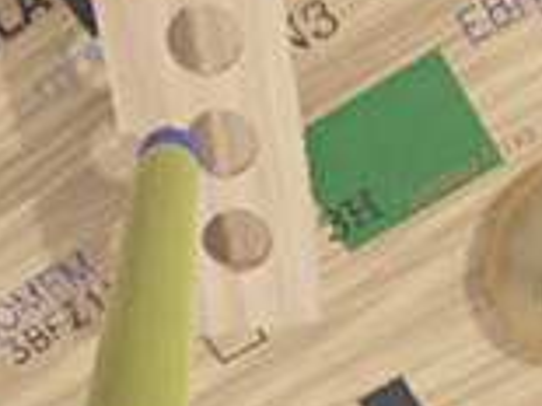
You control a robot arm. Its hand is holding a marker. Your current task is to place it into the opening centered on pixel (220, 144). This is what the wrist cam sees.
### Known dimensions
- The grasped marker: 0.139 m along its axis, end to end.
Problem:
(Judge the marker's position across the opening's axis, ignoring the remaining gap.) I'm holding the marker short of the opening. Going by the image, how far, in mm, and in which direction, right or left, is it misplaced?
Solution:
10.8 mm, left
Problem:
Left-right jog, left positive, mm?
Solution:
-10.8 mm
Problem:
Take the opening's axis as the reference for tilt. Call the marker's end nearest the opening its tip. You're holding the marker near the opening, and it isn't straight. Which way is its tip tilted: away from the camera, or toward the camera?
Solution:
away
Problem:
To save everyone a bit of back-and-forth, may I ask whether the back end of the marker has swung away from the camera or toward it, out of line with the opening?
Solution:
Toward
